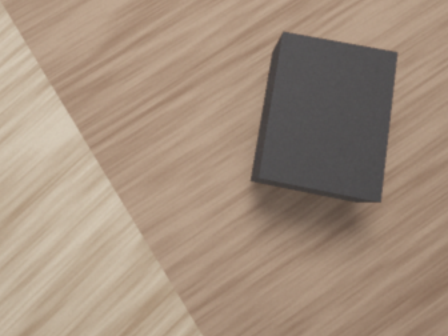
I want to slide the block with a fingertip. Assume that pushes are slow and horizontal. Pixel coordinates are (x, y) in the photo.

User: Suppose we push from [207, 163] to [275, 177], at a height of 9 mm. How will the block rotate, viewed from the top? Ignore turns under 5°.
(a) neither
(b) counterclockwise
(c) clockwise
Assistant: b
